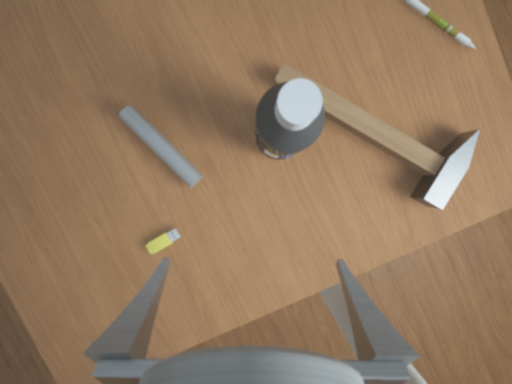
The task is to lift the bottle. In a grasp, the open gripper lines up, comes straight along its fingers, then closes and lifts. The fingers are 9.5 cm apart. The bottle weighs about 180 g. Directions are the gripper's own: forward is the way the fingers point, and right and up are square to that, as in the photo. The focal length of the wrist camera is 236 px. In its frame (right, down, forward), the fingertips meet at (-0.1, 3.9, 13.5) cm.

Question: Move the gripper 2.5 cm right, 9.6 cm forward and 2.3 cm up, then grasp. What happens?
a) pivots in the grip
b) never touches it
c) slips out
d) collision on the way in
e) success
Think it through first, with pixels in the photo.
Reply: Open fingertips: (227, 143) and (342, 145)
Their height above the table: 8.5 cm
Way in: clear.
The fingers overlap it by 1.1 cm from their tips.
They meet a corner or a slope.
That's too steep for friction to hold.
Answer: c
